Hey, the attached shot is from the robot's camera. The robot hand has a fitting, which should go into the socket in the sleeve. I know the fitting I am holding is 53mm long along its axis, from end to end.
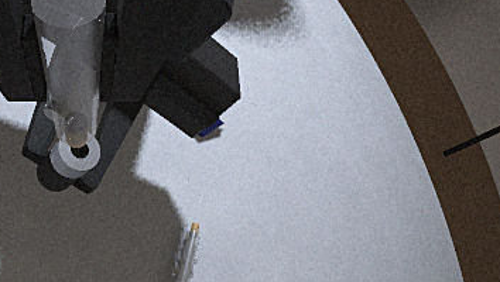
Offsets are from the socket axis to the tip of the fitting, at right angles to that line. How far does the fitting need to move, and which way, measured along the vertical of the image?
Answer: 4.5 mm toward the top

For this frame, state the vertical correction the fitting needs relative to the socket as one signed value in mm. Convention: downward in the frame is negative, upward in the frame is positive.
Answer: +4.5 mm

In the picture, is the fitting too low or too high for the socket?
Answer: It's too low in the picture.

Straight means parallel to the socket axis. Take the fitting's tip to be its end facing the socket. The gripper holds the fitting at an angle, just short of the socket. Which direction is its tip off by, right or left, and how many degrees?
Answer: Right, 22 degrees

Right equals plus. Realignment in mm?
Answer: 7.3 mm

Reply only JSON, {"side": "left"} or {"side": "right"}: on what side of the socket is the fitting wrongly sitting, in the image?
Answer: {"side": "left"}
